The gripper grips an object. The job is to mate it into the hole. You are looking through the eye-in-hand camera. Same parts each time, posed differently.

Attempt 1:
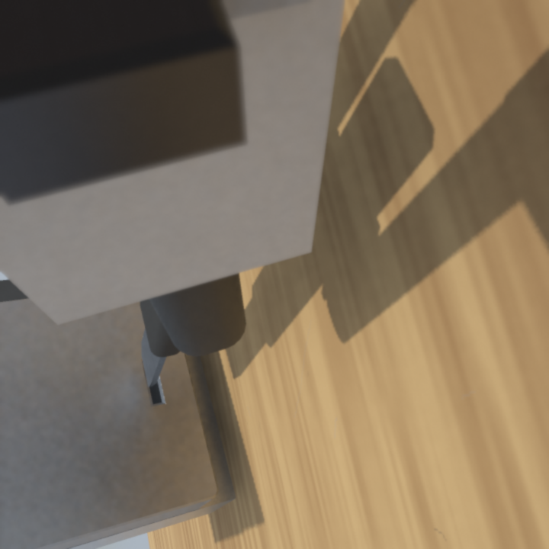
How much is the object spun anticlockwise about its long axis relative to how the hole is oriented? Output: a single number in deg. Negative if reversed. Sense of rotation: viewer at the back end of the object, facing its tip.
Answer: 1
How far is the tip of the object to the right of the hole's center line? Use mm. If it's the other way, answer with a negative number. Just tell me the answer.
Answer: -3.3
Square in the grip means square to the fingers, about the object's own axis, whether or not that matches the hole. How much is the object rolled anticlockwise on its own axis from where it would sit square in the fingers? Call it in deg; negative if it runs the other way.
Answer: 0
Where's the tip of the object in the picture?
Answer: (146, 370)

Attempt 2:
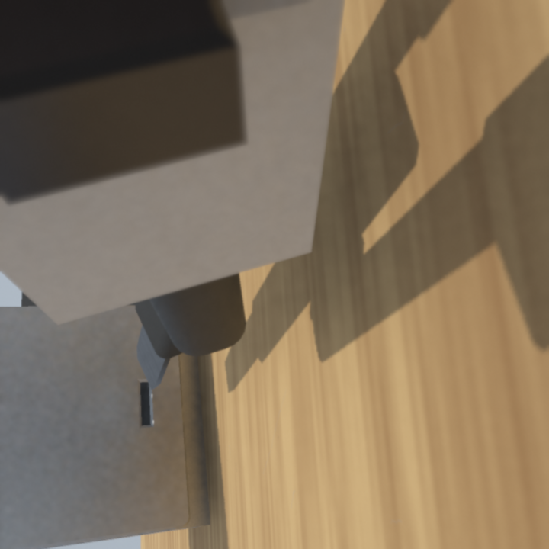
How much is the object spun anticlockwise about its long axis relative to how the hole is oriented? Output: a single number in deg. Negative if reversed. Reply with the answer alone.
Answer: 21
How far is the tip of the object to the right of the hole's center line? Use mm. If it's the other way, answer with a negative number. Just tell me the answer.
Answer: -2.3
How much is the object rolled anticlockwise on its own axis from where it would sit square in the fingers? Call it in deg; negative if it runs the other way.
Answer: 11
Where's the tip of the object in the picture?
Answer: (145, 373)

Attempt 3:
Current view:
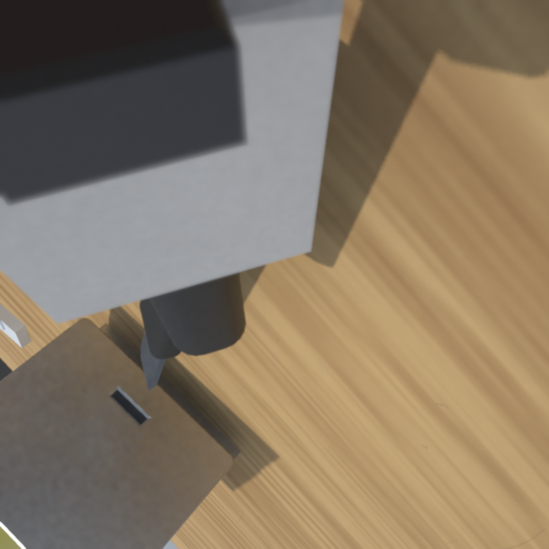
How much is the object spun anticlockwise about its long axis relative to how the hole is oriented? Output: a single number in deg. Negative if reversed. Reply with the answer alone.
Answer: -32
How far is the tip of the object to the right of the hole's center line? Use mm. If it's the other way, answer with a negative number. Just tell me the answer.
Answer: 2.2
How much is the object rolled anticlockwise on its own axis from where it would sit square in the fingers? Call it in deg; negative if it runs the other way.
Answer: 0
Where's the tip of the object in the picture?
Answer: (145, 373)

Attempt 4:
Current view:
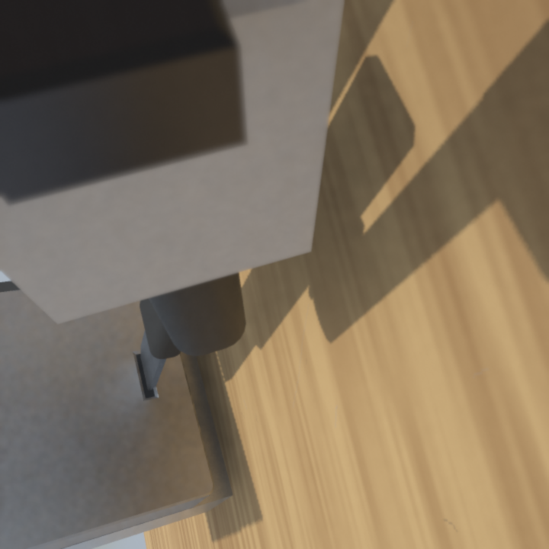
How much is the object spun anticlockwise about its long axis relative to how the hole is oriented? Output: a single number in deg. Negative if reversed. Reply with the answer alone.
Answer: 0
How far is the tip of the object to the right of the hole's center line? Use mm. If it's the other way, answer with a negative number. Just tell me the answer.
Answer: 0.0
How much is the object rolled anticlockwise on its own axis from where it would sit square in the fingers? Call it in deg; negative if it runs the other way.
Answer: 0
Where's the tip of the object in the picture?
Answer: (145, 373)

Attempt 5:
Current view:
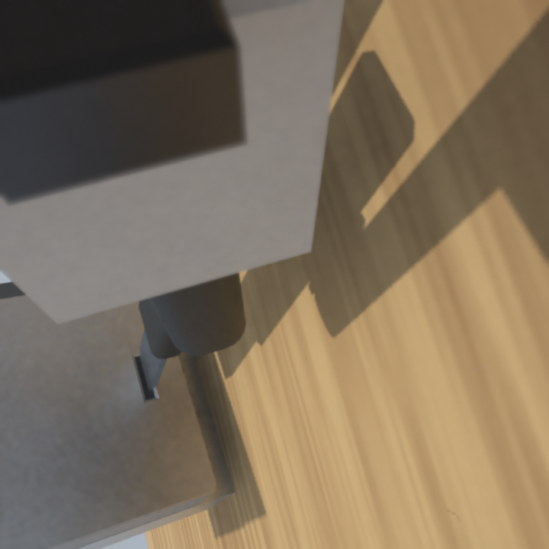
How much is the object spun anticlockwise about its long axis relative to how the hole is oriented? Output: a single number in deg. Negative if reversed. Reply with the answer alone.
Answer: 0
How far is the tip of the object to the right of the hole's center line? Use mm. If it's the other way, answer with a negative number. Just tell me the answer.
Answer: 0.0
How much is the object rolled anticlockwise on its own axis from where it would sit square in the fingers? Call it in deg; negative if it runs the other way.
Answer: 2
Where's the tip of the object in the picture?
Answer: (145, 373)

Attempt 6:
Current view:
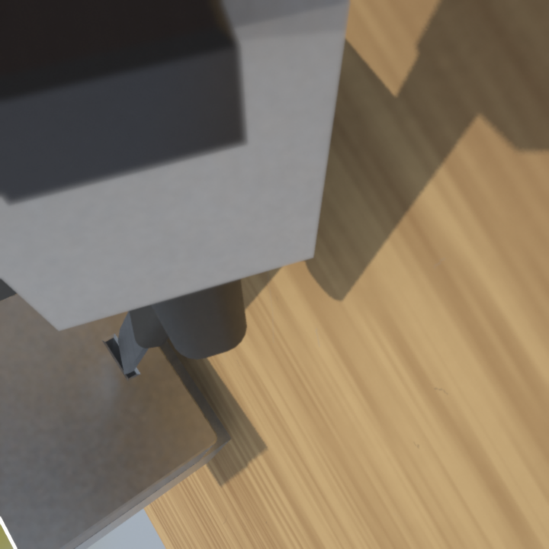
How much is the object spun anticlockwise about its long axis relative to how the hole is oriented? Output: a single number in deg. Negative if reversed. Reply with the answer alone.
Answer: -19
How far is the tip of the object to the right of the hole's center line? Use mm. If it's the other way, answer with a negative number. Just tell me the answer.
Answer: 0.5
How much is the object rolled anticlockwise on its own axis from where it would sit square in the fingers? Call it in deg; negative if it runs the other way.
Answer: 0
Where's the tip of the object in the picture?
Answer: (122, 357)
